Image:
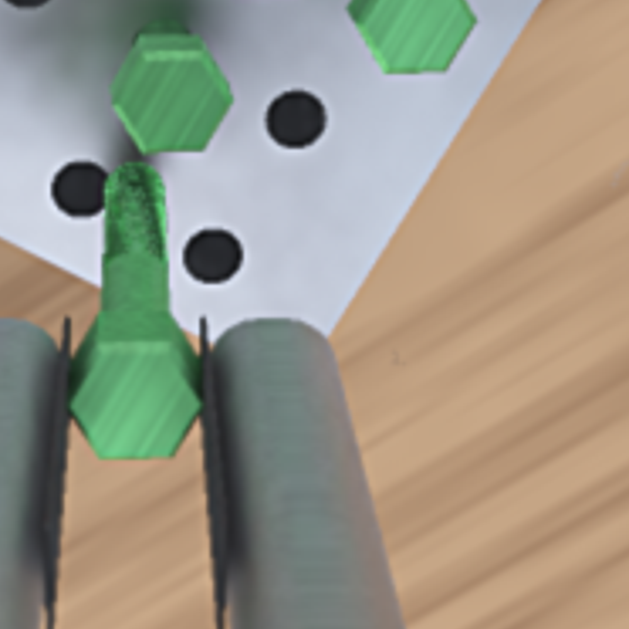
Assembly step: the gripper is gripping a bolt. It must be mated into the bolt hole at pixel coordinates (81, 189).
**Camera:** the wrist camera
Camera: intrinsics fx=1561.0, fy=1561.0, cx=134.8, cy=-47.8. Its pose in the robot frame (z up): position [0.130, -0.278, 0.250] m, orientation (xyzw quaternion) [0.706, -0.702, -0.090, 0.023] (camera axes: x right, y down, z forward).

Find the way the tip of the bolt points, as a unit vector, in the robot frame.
[0.07, 0.09, -0.99]
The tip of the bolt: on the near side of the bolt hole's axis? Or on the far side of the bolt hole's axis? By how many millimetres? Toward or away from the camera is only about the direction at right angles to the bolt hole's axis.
Near side, 0.8 mm
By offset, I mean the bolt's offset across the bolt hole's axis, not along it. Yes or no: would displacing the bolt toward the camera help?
No
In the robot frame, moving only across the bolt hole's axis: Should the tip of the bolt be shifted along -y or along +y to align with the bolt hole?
+y
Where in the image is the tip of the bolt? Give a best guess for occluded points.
(135, 189)
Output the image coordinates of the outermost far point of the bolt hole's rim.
(83, 218)
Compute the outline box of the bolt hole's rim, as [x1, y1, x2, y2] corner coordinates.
[50, 160, 112, 218]
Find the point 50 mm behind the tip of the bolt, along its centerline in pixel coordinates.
(135, 378)
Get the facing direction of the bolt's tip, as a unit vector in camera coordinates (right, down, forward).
[0.00, -0.23, 0.97]
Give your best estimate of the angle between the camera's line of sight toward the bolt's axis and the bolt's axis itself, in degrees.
22°
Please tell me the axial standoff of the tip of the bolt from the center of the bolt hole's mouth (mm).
2.9 mm
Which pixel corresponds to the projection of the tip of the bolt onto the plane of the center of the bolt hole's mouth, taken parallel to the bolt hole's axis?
(134, 180)
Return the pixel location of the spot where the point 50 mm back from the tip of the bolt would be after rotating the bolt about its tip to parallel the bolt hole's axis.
(153, 379)
